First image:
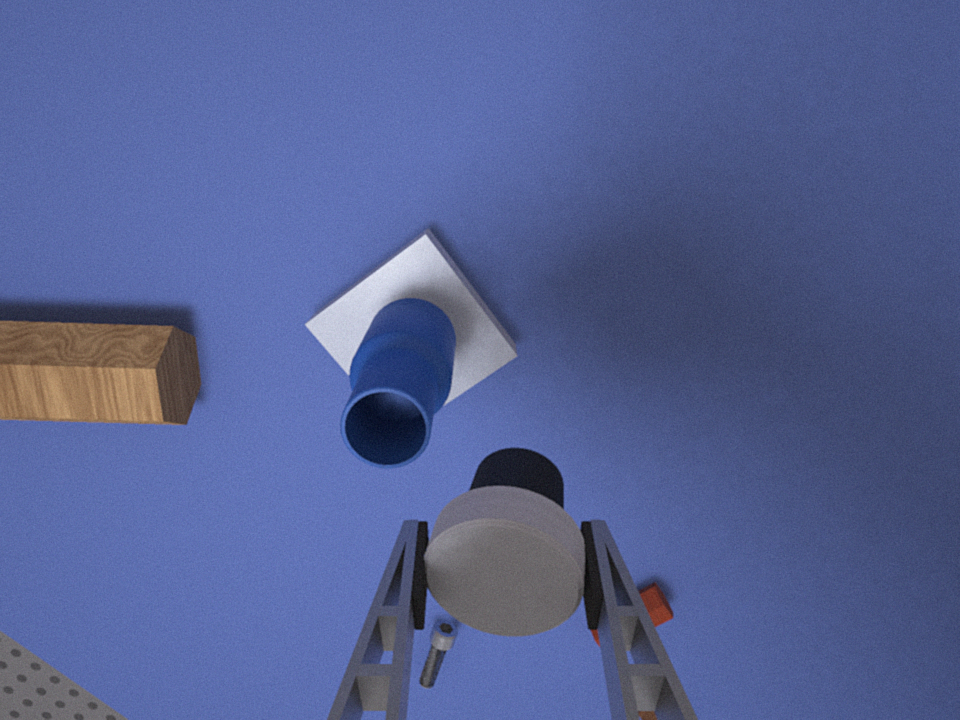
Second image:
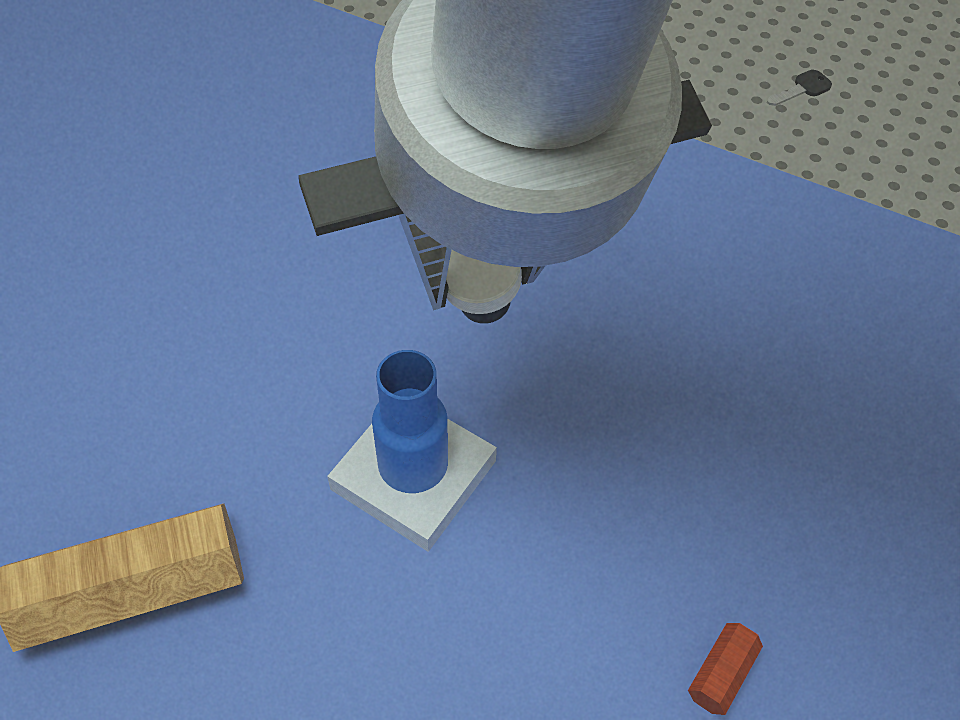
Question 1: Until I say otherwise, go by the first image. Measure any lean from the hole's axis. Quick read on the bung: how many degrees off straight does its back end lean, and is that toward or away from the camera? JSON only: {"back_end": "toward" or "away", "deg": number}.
{"back_end": "away", "deg": 10}
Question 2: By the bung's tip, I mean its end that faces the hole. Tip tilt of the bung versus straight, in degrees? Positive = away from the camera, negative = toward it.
-10°
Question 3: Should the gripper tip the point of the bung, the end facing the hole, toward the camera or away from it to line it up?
Away from it
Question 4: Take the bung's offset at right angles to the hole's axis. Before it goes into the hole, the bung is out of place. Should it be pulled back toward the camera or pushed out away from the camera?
Pushed out
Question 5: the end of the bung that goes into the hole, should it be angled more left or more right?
left
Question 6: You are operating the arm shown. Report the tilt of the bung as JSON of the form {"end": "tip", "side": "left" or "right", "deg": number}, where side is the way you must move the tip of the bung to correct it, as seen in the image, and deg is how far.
{"end": "tip", "side": "left", "deg": 9}
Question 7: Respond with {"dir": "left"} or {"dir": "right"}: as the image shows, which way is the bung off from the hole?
{"dir": "right"}
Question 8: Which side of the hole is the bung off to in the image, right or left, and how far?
Right, 34.6 mm
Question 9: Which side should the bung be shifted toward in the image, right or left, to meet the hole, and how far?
Left, 34.6 mm
